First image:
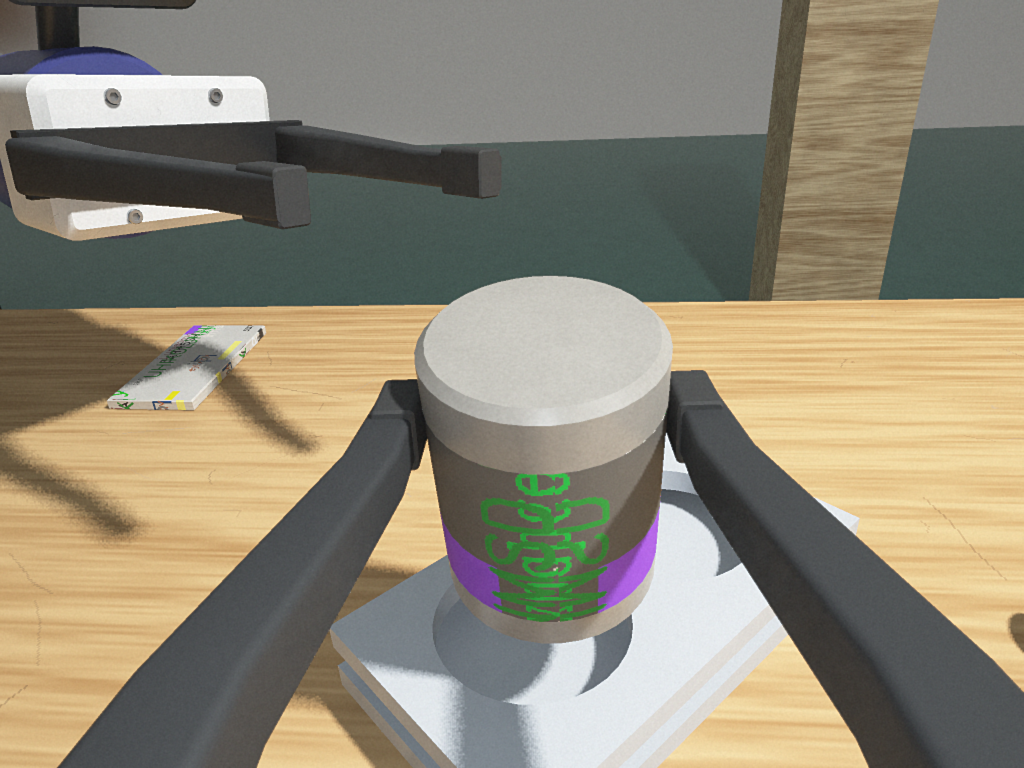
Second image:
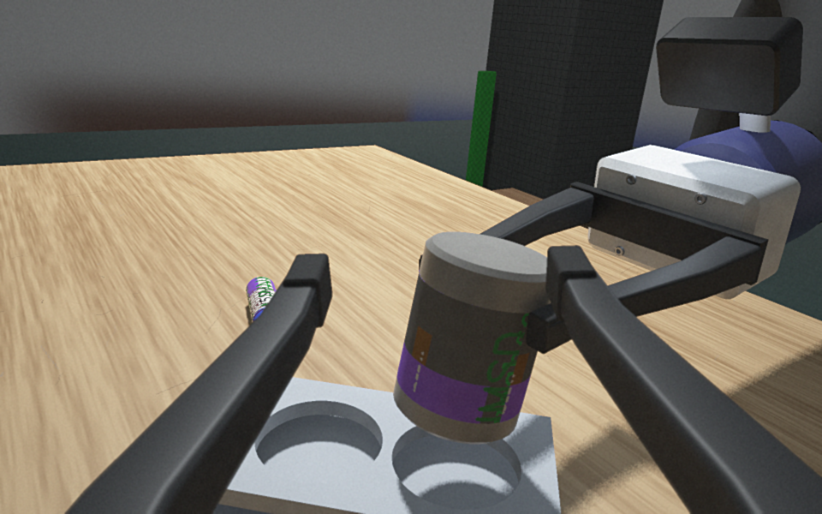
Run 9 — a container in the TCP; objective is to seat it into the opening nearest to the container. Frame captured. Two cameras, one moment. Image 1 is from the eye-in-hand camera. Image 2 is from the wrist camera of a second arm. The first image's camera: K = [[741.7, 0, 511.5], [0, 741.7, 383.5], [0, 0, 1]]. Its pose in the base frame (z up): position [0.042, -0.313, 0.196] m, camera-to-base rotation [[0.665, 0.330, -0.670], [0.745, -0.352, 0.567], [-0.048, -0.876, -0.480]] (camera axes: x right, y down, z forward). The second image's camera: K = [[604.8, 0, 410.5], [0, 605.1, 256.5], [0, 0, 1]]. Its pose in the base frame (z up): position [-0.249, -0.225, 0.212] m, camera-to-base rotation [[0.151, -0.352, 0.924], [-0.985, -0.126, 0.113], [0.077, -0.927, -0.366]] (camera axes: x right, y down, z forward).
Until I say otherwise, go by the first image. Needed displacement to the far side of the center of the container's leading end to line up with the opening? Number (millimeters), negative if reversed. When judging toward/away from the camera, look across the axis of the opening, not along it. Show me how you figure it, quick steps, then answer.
The first image: bottom at (551, 559), opening at (532, 619)
The second image: bottom at (453, 409), opening at (456, 460)
Let g be the gap along the axis, d the offset away from the first image's camera, and s the offset to the right in the first image
s ≈ 5.3 mm
In the first image it looks 13.2 mm out along the axis: 0.69 g + 0.72 d - 0.01 s = 13.2
In the second image it looks 18.1 mm out along the axis: 0.77 g - 0.47 d + 0.42 s = 18.1
Solving: g = 20.1 mm, d = -0.9 mm
Answer: 0.9

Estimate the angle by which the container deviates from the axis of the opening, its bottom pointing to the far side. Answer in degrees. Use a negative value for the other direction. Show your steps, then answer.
If it were straight, the container would be seen about 48° from end-on
It's seen about 40° from end-on
Its top leans 48 - 40 = 8° to the near side, so its bottom points to the far side
Answer: 8

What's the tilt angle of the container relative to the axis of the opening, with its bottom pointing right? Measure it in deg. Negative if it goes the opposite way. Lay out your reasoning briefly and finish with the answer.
Bottom at (551, 559)
50 mm back along its center line: (544, 391)
If it were straight, that would be at (546, 371)
The difference has a component of 3.4 px left
At about 5.03 px/mm, that's 3.4 / 5.03 = 0.7 mm
Its top leans asin(0.7 / 50) = 1° that way, so its bottom points right
Answer: 1
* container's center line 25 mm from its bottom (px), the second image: (468, 349)
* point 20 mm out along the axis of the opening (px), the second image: (461, 417)
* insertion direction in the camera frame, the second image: [-0.08, 0.93, 0.37]
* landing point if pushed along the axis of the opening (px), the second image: (448, 451)
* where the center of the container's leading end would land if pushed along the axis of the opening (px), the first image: (553, 621)
